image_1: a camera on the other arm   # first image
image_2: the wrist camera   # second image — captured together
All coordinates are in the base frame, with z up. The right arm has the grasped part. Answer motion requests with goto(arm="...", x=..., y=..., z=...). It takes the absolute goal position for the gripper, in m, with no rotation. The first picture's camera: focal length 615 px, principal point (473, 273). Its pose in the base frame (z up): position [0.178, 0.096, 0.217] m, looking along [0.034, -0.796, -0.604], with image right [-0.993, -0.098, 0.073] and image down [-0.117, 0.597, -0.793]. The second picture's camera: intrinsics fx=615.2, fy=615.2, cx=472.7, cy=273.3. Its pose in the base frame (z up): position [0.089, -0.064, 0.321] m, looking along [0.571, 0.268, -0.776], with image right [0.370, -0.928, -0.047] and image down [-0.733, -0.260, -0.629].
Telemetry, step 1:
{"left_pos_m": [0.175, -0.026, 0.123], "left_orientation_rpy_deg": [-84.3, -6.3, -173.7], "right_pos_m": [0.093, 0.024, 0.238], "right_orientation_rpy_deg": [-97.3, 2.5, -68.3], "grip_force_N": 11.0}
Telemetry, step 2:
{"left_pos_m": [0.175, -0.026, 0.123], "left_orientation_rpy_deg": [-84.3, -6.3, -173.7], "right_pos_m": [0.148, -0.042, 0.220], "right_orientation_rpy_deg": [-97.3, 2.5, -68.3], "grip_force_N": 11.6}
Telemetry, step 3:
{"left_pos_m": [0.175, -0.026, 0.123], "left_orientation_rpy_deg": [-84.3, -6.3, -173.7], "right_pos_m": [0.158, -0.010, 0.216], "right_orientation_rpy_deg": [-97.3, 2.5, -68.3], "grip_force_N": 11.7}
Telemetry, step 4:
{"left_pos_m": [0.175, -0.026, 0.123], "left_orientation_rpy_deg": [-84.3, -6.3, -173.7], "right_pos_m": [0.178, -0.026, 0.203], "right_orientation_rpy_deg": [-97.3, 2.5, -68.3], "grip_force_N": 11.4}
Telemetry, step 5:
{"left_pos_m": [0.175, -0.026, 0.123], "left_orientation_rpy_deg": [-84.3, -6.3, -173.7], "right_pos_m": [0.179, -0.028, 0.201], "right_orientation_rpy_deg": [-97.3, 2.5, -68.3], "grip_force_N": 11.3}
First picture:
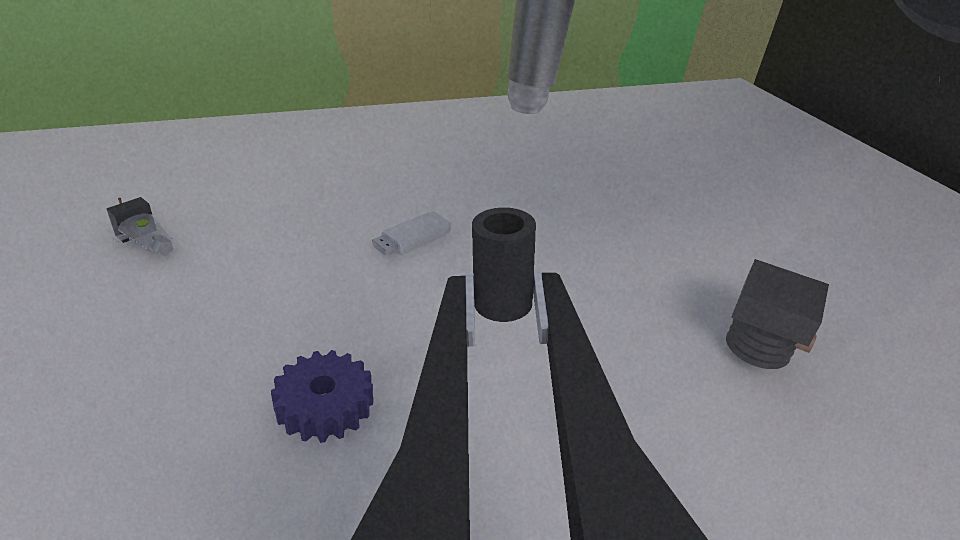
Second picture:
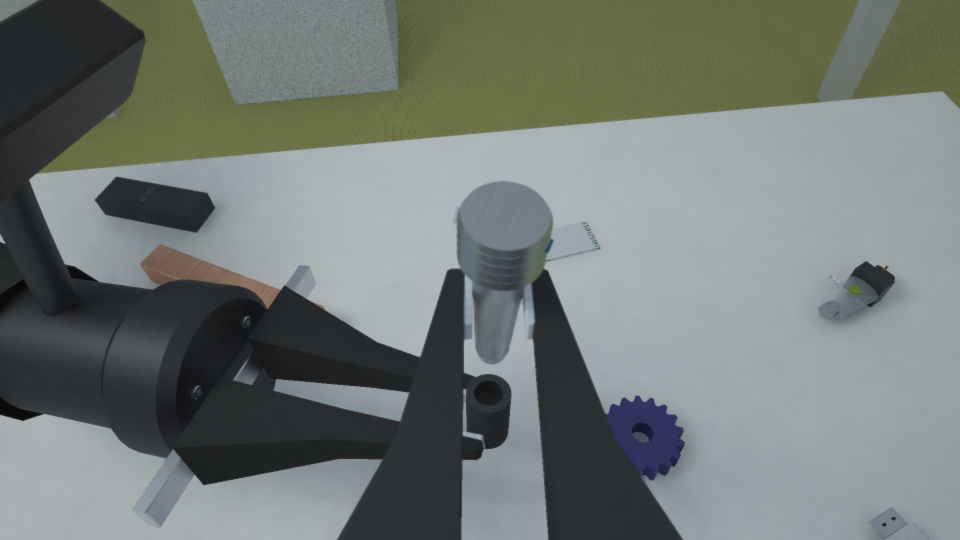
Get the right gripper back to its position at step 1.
goto(arm="right", x=0.093, y=0.024, z=0.238)
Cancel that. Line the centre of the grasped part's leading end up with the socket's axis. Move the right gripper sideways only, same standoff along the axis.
goto(arm="right", x=0.183, y=-0.026, z=0.201)
